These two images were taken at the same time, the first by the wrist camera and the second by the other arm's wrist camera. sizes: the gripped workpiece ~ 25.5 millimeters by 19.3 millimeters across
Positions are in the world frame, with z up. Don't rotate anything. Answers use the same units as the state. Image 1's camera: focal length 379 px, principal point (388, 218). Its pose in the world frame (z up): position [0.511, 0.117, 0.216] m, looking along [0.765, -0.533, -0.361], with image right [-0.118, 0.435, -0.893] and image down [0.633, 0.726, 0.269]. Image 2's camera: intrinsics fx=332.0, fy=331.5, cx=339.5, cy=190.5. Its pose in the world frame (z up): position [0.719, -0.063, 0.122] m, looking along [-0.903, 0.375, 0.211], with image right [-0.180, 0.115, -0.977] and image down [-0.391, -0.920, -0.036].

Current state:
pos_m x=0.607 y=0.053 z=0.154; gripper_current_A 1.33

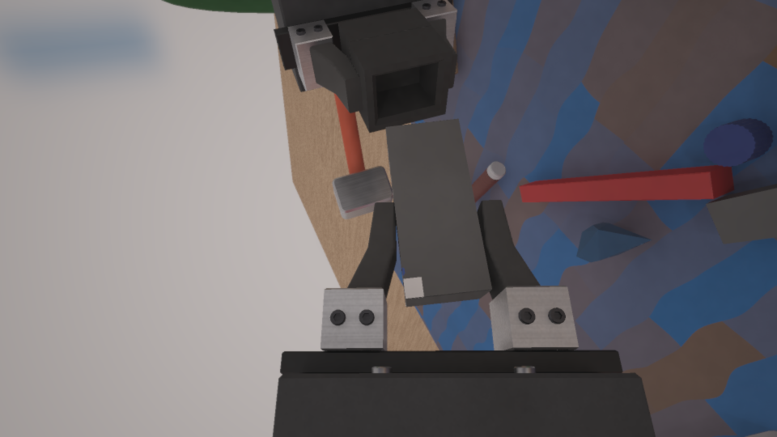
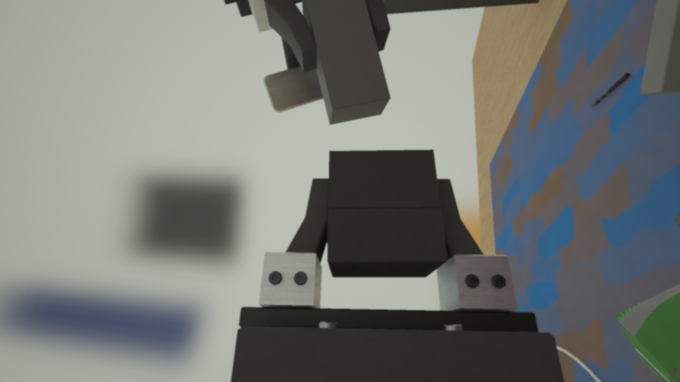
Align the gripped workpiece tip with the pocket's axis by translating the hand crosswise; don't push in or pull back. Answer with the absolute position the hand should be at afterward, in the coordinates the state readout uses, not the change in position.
x=0.609 y=0.054 z=0.147
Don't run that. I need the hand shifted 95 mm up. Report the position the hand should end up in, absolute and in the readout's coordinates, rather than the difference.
x=0.607 y=0.053 z=0.249
